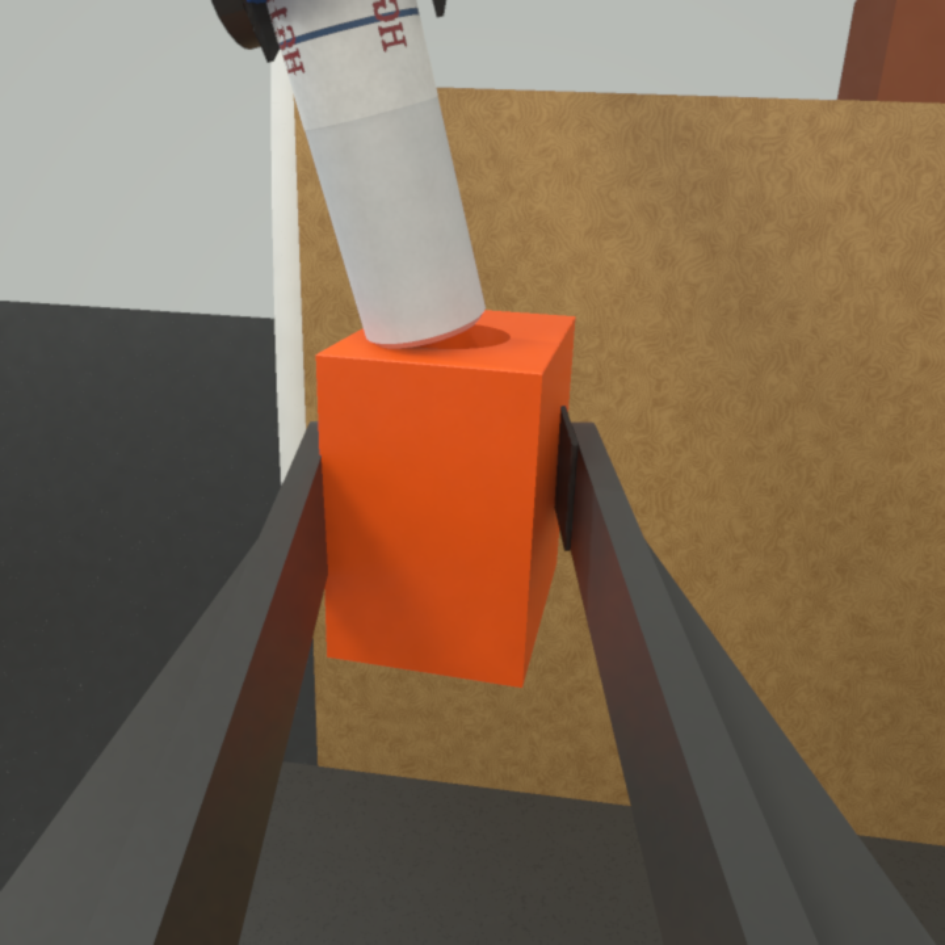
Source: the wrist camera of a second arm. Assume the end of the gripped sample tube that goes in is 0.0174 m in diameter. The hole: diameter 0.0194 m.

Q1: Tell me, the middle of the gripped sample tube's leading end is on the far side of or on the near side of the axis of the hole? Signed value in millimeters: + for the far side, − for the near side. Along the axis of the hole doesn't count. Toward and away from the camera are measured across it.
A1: -6.1
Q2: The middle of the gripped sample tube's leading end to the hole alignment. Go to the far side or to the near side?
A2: Far side
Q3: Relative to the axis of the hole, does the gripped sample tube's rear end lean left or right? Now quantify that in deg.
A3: Left, 14.9°
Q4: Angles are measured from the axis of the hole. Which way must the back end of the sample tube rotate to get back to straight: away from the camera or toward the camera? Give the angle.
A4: Away from the camera, 5.2°
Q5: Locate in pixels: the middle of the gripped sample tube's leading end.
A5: x=427, y=327
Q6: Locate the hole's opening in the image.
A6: x=446, y=334
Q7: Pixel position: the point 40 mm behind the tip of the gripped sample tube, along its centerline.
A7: x=345, y=13
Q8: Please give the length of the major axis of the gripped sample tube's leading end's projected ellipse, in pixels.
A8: 110 px
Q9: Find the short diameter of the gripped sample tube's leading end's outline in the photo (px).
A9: 30 px
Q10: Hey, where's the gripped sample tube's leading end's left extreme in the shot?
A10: x=374, y=339
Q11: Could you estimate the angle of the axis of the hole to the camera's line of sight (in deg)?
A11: 78.2°
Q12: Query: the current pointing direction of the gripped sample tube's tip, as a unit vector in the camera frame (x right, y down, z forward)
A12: [0.22, 0.87, 0.44]
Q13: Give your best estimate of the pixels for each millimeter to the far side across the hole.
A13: 1.4
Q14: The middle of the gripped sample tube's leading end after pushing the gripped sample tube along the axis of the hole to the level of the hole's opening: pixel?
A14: x=427, y=343
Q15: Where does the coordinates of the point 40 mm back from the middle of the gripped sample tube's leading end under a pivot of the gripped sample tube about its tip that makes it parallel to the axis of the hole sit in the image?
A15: x=430, y=7
